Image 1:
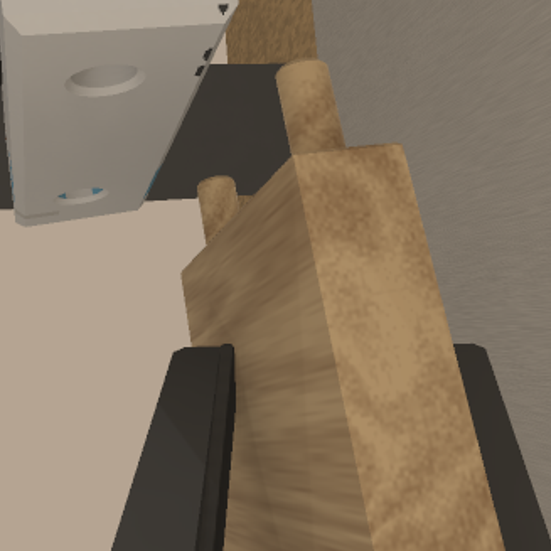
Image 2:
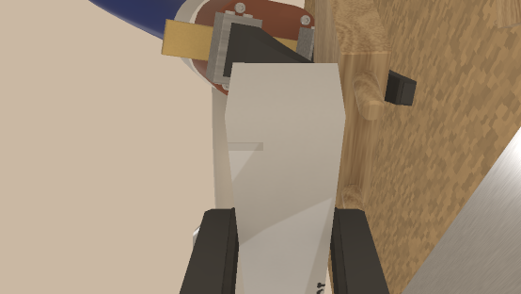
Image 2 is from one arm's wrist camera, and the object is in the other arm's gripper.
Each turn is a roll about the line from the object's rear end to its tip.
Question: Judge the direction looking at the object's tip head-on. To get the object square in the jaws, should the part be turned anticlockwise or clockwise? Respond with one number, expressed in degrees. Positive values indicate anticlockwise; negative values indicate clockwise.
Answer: -20.7
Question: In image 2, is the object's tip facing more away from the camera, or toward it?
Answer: toward
